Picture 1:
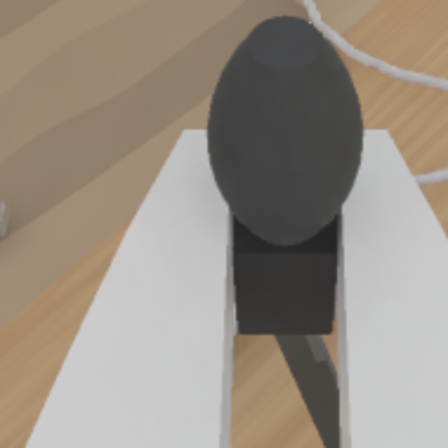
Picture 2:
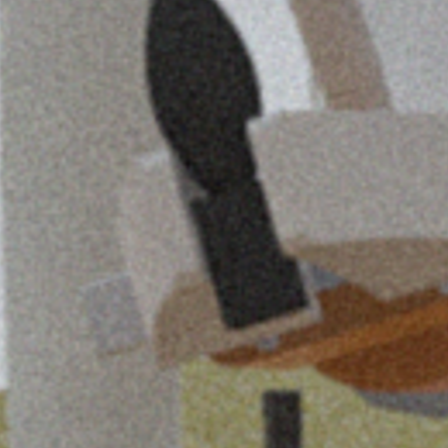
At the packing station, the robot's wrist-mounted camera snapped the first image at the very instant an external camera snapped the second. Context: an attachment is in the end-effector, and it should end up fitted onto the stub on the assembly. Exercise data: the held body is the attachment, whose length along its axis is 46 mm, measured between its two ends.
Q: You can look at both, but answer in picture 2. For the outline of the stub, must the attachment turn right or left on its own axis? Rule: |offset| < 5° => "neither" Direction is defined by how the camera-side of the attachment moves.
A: neither

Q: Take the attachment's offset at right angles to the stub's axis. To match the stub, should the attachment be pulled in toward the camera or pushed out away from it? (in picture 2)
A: Pulled in

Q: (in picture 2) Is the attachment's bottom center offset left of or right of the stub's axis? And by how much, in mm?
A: Left, 1.6 mm

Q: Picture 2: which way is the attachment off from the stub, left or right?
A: left

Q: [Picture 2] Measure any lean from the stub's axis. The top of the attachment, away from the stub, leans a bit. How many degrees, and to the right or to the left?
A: 14° to the left

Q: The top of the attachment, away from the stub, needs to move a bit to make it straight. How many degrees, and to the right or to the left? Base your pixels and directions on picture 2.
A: 14° to the right

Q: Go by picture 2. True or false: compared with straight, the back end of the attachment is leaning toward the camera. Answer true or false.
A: false
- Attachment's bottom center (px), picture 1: (285, 303)
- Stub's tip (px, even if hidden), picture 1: (283, 302)
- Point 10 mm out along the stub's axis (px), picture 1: (260, 248)
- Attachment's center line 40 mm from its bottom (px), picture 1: (285, 85)
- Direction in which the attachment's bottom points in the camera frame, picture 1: [0.00, 0.63, 0.78]
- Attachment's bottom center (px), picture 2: (268, 319)
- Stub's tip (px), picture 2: (282, 391)
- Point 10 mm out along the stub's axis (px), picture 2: (279, 317)
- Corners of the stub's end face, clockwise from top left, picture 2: (263, 389), (301, 389), (300, 393), (261, 393)
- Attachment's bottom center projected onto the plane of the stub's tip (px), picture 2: (270, 378)
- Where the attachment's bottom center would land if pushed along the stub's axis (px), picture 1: (304, 347)

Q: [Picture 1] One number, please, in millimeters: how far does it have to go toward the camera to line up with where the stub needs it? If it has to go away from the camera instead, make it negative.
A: -8.7 mm

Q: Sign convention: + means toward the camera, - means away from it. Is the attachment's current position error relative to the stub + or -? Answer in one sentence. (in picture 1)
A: The error is +.
